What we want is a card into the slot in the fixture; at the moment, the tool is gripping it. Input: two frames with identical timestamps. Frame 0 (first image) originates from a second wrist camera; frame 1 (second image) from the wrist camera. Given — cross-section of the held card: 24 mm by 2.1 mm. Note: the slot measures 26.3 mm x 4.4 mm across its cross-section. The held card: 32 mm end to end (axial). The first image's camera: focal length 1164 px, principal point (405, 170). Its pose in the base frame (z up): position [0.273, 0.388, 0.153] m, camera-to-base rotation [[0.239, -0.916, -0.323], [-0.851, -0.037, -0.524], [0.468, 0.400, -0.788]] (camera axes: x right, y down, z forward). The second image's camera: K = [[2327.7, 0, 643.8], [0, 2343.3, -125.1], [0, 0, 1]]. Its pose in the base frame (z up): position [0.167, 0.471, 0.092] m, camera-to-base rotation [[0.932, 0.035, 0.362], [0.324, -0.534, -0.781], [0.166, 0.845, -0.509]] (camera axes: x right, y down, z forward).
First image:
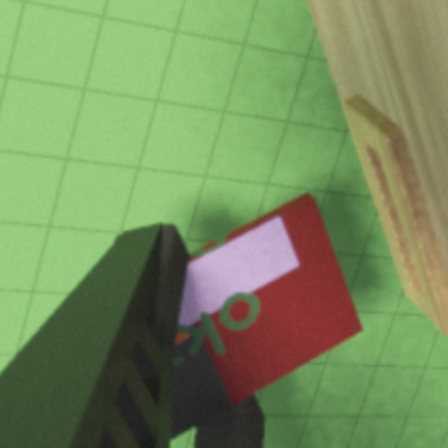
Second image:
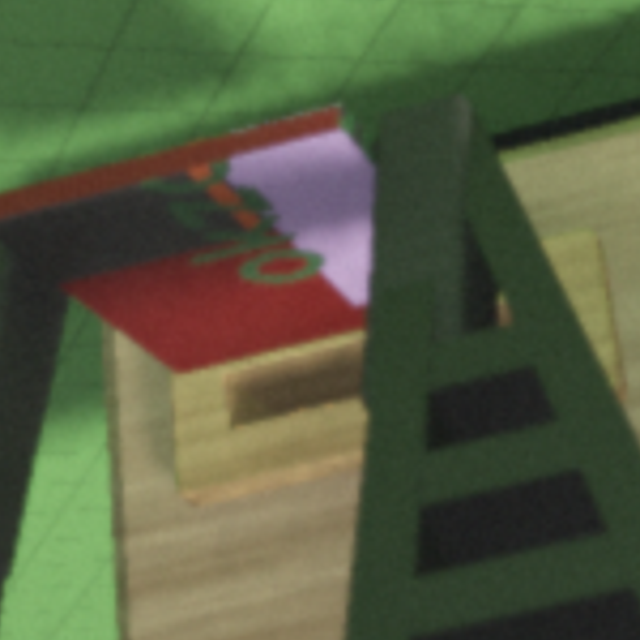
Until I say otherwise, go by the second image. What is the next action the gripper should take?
Shift the card 1 mm right. Then guide it straight in.
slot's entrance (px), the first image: (395, 224)
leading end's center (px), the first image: (337, 263)
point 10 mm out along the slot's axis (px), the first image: (333, 258)
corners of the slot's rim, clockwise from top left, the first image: (363, 141), (378, 153), (426, 301), (411, 287)
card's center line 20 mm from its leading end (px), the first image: (206, 335)
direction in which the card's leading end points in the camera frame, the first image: [0.85, -0.45, 0.27]
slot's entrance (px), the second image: (385, 361)
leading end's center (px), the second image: (331, 325)
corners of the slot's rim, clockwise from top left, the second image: (223, 373), (544, 294), (553, 348), (227, 427)
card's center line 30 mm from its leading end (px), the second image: (171, 176)
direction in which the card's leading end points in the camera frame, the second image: [0.22, 0.47, 0.85]
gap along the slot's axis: 10 mm
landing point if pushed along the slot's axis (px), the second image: (373, 364)
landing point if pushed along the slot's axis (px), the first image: (397, 230)
